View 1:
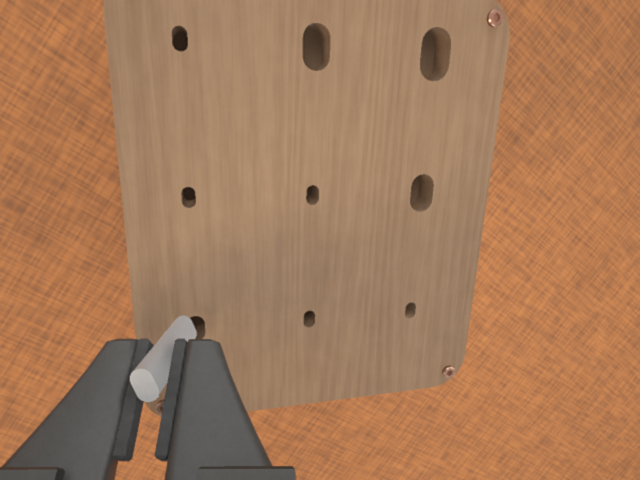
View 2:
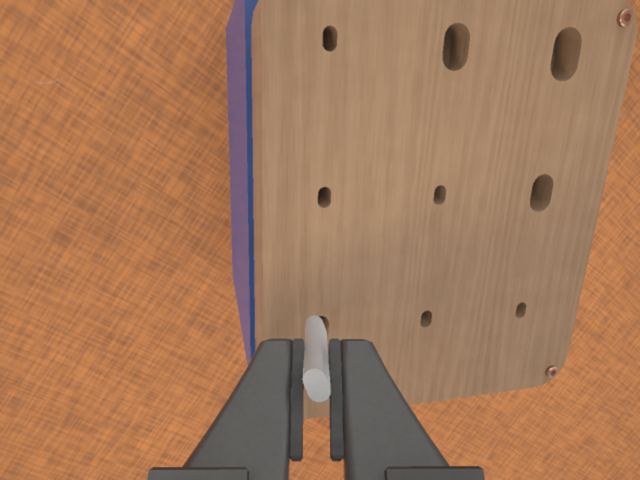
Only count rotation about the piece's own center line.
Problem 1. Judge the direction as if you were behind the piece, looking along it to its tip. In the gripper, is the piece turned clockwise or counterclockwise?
Counterclockwise

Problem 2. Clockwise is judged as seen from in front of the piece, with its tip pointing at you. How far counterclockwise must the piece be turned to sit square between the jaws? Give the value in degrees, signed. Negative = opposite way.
+20.9

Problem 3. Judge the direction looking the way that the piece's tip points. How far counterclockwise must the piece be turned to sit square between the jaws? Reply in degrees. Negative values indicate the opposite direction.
-20.9

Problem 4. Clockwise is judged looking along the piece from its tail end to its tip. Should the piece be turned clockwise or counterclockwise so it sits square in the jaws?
Clockwise
